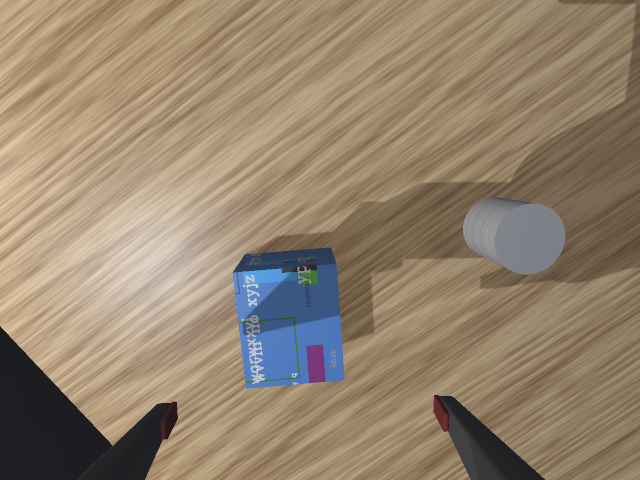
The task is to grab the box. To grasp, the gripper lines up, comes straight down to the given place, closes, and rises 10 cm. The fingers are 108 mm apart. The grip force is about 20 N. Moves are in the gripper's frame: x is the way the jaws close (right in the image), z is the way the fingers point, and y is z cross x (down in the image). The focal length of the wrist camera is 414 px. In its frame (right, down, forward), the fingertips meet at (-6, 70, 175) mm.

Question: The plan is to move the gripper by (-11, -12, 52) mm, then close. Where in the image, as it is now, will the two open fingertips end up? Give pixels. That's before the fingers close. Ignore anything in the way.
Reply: (184, 334) and (385, 330)

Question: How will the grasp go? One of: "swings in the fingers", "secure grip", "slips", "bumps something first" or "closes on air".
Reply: closes on air

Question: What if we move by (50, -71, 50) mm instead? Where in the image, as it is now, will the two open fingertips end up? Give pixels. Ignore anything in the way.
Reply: (297, 224) and (505, 222)

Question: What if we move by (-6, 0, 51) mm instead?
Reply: (194, 355) and (393, 351)

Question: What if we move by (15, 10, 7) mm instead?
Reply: (217, 419) and (459, 413)

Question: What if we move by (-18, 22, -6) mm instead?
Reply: (131, 468) and (392, 460)

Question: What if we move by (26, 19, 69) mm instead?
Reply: (258, 370) and (439, 366)

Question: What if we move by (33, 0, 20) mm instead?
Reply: (261, 383) and (489, 378)

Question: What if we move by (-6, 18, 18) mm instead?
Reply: (178, 422) and (407, 416)

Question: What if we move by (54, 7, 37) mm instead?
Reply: (307, 377) and (514, 372)
